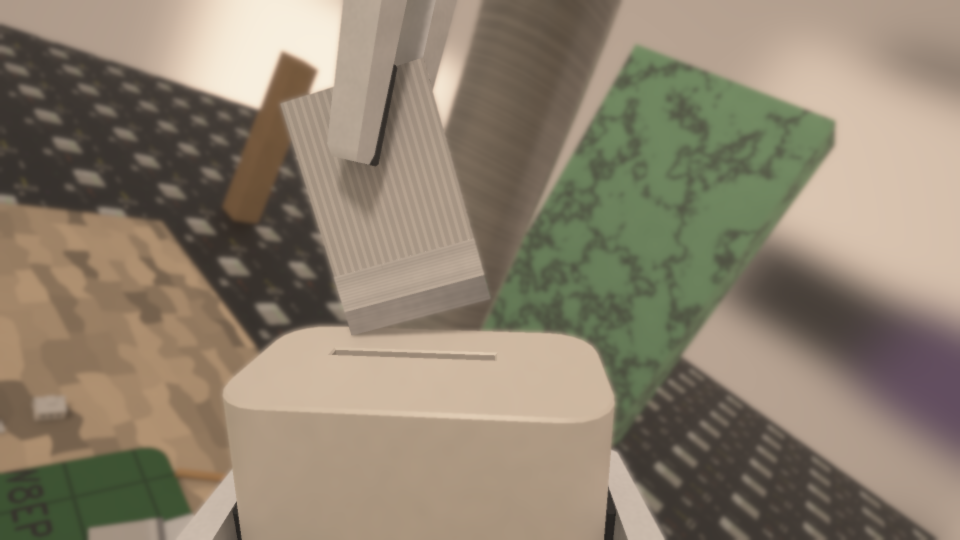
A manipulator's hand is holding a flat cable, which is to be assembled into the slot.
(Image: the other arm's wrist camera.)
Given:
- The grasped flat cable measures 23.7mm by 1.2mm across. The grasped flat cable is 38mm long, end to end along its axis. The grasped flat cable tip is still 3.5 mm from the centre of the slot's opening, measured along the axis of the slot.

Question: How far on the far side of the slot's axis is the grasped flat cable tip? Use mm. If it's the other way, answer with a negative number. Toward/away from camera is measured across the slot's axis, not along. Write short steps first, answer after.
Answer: Tip at (420, 316), slot at (413, 353)
Gap along the axis ≈ 3.5 mm
Pushed straight in, it lands at (421, 336)
Its miss has a component of 16.5 px further from the camera
Scale that way ≈ 2.49 px/mm
Offset = 16.5 / 2.49 = 6.6 mm
Final answer: 6.6

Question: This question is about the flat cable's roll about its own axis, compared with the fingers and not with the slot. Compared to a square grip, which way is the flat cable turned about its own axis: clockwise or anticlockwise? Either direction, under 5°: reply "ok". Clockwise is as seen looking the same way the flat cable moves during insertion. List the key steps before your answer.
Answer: Across its tip, its midline runs from (352, 334) to (490, 298)
Square in the fingers, that would run from (365, 326) to (483, 305)
So it's rolled about 22° anticlockwise
Final answer: Anticlockwise

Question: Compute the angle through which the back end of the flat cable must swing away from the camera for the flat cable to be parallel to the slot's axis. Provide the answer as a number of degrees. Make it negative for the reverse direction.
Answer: -11

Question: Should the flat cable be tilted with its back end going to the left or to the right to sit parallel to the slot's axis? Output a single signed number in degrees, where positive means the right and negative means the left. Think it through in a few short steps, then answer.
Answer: Tip at (420, 316)
20 mm back along its center line: (385, 197)
If it were straight, that would be at (417, 193)
The difference has a component of 33.0 px to the left
At about 6.49 px/mm, that's 33.0 / 6.49 = 5.1 mm
Its back end leans asin(5.1 / 20) = 15° that way, so its tip points to the right
Final answer: 15

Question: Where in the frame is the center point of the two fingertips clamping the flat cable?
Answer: (370, 164)

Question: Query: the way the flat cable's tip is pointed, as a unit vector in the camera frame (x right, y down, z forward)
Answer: [0.27, 0.96, 0.10]

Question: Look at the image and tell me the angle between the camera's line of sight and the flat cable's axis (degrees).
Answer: 81°
